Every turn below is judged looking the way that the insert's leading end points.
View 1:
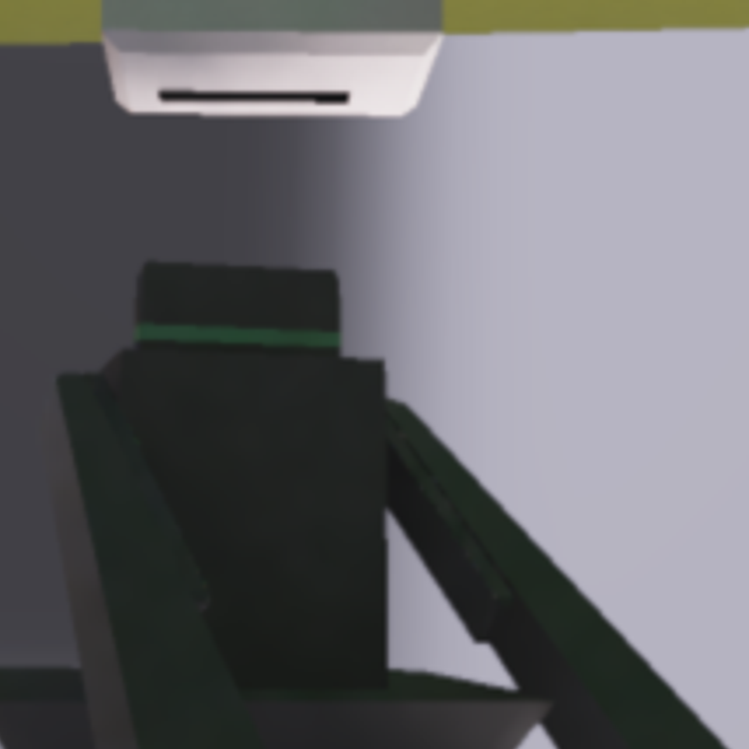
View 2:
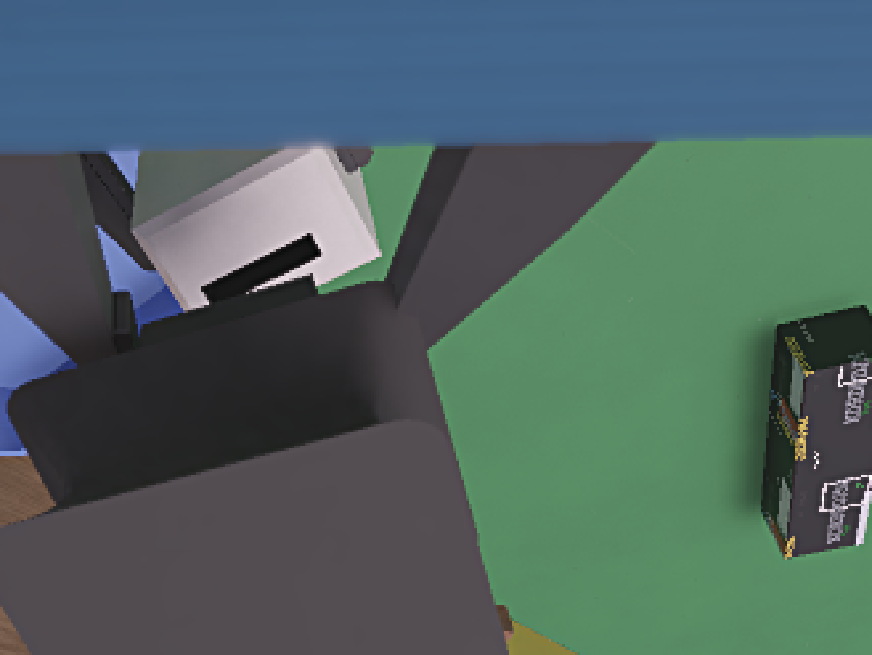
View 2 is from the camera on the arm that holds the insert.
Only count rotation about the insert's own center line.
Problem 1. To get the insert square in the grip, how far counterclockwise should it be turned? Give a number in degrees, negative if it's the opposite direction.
-18
